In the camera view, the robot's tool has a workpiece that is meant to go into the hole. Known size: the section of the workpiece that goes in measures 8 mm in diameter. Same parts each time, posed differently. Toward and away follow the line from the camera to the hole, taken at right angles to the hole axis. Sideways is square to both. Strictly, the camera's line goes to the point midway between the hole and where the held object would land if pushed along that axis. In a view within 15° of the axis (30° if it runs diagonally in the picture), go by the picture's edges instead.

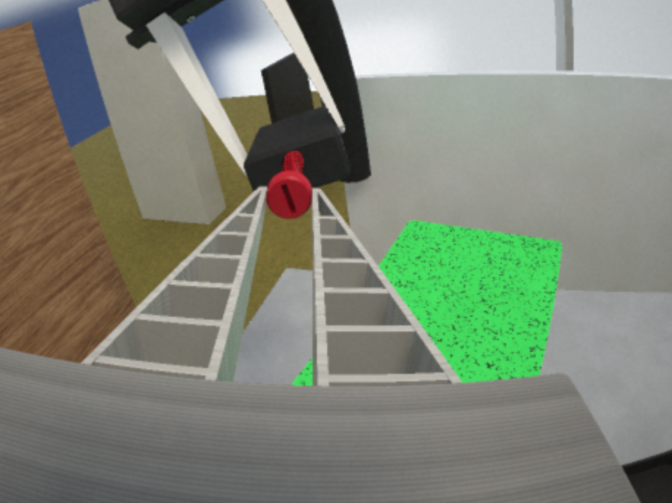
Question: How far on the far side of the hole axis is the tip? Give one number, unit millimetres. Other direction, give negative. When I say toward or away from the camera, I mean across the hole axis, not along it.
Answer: -2.5
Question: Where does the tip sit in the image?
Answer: (293, 159)
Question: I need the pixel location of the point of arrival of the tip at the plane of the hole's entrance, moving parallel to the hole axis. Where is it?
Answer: (293, 157)
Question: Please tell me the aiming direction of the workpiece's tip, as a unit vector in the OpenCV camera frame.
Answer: [0.05, -0.35, 0.94]
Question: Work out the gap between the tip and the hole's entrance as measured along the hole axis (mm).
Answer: 2.5 mm

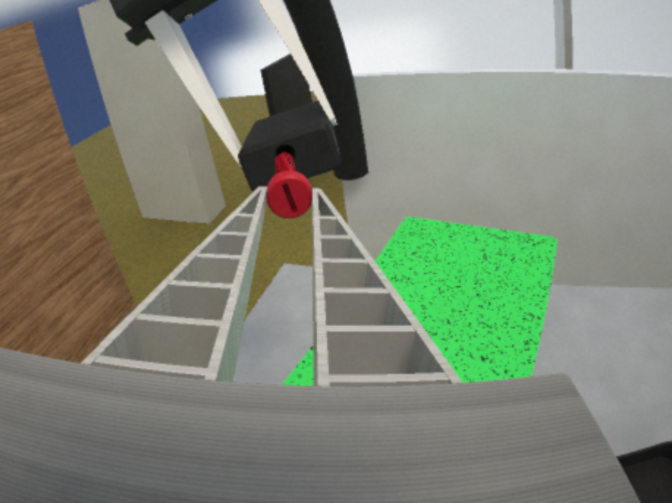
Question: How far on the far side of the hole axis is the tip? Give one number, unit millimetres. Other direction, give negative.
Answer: 0.3
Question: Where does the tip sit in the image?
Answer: (284, 161)
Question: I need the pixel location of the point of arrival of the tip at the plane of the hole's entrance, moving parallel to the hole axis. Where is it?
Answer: (285, 154)
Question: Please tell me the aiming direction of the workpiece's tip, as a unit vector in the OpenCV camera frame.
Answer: [-0.05, -0.32, 0.95]
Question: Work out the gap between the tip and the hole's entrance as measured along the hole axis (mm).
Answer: 10.8 mm

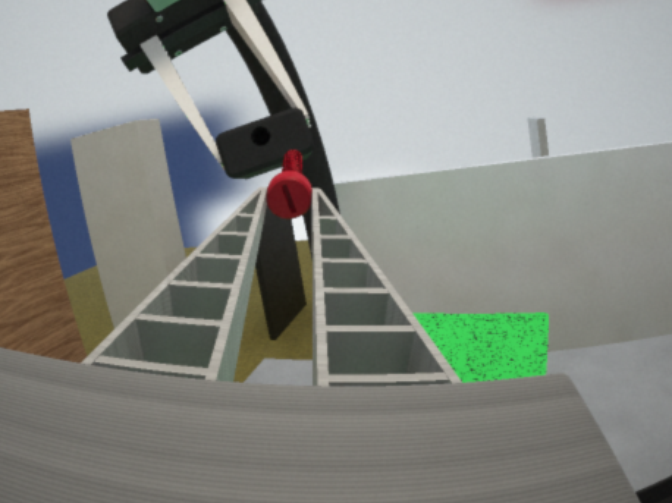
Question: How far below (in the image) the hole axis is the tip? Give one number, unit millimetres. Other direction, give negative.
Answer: 11.4
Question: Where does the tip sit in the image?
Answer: (293, 158)
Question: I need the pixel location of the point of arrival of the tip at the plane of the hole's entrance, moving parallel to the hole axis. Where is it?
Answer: (292, 160)
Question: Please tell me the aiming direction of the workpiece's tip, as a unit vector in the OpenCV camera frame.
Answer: [0.04, -0.36, 0.93]
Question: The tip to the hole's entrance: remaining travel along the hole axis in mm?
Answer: Hard to tell when looking along the axis: about 9 to 31 mm. A side view would help.

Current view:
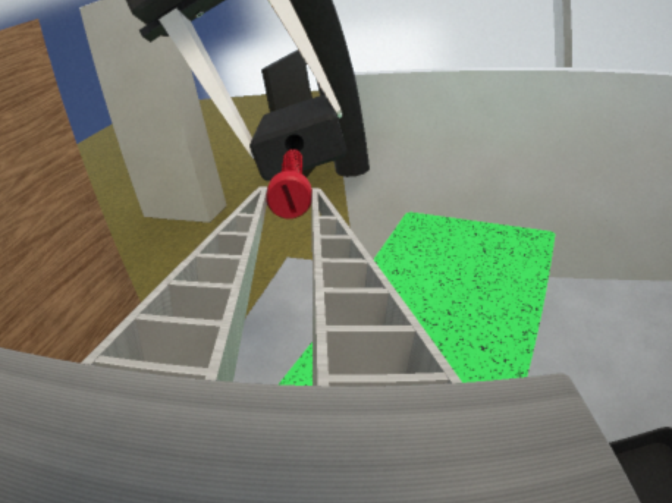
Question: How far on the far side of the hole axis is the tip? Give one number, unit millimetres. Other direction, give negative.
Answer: 0.0
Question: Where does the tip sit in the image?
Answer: (293, 158)
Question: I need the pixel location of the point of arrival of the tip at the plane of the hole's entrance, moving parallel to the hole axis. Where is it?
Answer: (294, 143)
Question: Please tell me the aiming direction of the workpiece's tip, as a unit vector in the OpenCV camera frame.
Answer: [0.04, -0.36, 0.93]
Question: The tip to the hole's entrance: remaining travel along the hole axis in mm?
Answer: Hard to tell from this far: about 13 to 35 mm. A closer look would help.

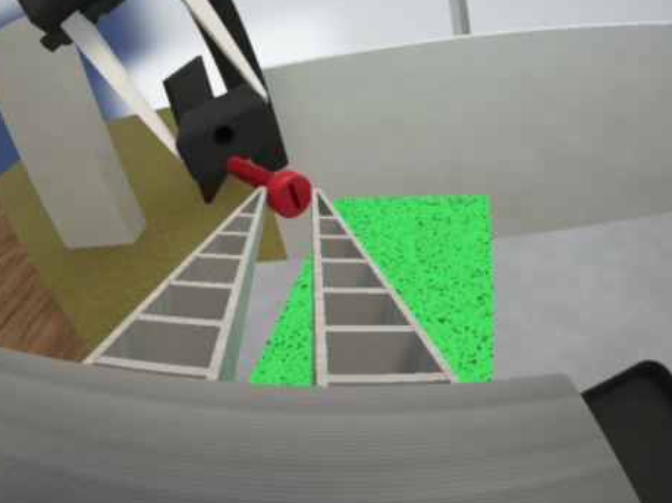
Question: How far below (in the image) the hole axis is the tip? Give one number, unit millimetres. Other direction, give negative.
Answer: 9.6
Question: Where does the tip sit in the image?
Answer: (234, 165)
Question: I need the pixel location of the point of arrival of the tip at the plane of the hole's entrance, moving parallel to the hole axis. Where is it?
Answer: (232, 157)
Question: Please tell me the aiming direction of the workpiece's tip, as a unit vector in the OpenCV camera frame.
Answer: [-0.53, -0.27, 0.81]
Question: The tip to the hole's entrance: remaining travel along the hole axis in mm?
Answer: Hard to tell when looking along the axis: about 2 to 23 mm. A side view would help.

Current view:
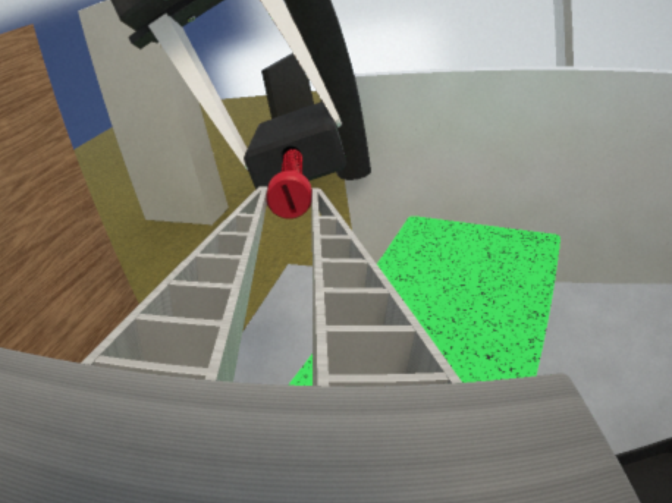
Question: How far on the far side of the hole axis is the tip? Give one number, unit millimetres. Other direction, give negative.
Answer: -2.4
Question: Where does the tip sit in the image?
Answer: (293, 158)
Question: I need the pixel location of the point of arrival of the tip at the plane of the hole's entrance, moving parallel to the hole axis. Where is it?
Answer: (293, 151)
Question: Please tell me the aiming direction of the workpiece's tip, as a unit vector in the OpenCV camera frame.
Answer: [0.04, -0.36, 0.93]
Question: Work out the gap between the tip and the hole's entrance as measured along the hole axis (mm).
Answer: 11.3 mm

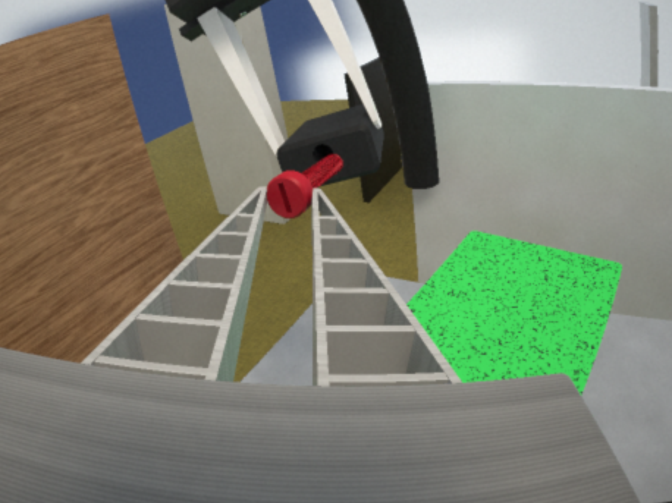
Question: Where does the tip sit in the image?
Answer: (334, 163)
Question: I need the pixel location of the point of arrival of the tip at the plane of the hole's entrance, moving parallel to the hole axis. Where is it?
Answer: (337, 156)
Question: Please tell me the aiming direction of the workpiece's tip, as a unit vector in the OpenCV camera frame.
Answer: [0.44, -0.30, 0.84]
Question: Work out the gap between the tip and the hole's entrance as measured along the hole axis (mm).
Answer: 10.3 mm

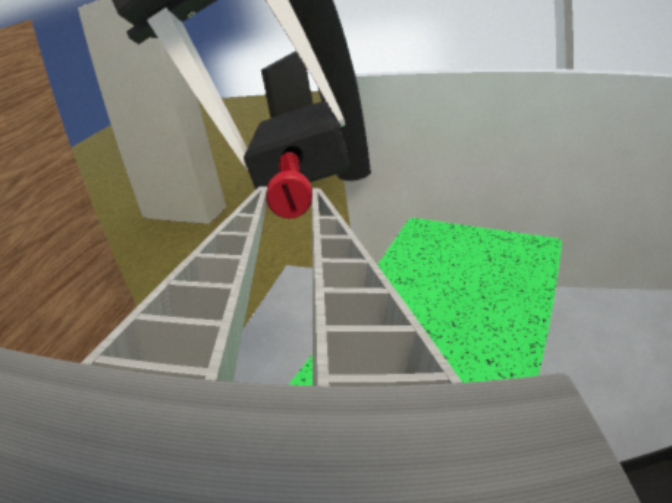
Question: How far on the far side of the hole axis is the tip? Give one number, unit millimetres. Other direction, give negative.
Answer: 1.2
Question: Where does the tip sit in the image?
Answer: (289, 161)
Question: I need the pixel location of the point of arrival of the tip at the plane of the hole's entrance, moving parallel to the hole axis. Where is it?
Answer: (289, 158)
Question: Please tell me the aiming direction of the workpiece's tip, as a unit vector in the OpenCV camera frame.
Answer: [0.01, -0.33, 0.94]
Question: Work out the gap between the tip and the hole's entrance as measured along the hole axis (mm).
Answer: 4.6 mm
